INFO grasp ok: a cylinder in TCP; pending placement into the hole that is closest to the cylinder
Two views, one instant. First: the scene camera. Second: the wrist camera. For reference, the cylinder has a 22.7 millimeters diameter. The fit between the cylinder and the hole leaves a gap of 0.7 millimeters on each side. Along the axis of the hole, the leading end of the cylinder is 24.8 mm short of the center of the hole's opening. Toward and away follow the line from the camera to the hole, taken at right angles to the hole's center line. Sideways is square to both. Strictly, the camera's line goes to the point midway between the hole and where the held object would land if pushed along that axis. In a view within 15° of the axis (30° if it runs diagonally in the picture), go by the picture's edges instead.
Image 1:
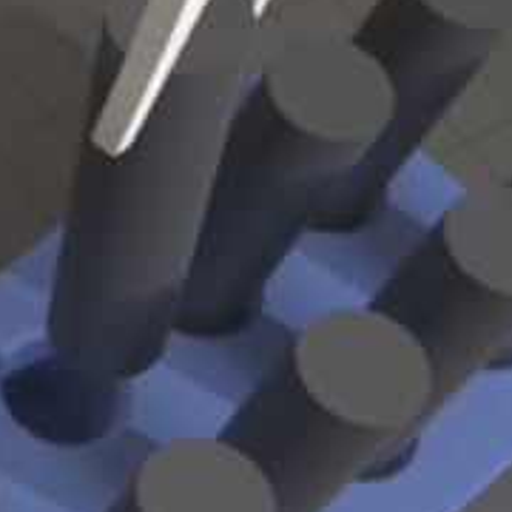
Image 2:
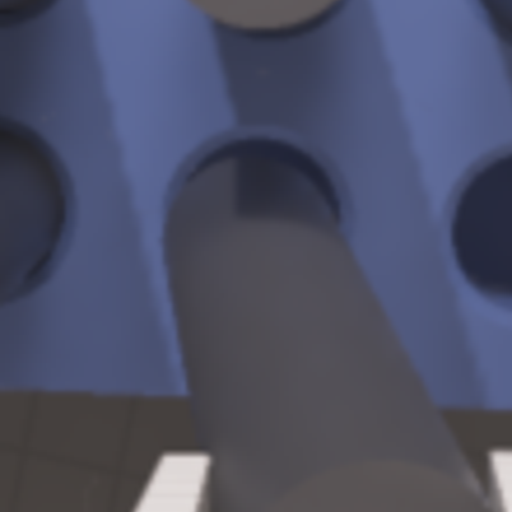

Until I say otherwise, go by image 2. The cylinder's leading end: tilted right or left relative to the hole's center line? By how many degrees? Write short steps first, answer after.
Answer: Leading end at [248, 241]
50 mm back along its center line: [294, 373]
If it were straight, that would be at [235, 305]
The difference has a component of 57.9 px right
At about 9.64 px/mm, that's 57.9 / 9.64 = 6.0 mm
Its tail end leans asin(6.0 / 50) = 7° that way, so its leading end points left
=> Left, 7 degrees
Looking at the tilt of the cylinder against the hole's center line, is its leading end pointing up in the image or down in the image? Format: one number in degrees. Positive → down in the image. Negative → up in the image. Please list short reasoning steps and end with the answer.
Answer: Leading end at [248, 241]
50 mm back along its center line: [294, 373]
If it were straight, that would be at [235, 305]
The difference has a component of 69.4 px down in the image
At about 9.48 px/mm, that's 69.4 / 9.48 = 7.3 mm
Its tail end leans asin(7.3 / 50) = 8° that way, so its leading end points up in the image
=> -8
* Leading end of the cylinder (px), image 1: [106, 328]
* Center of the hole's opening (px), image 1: [63, 386]
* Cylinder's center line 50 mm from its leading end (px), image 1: [139, 188]
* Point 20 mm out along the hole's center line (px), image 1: [94, 340]
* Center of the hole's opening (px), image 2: [257, 222]
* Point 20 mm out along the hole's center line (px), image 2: [254, 240]
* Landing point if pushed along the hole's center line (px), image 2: [252, 218]
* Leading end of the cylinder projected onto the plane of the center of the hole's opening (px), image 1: [68, 386]
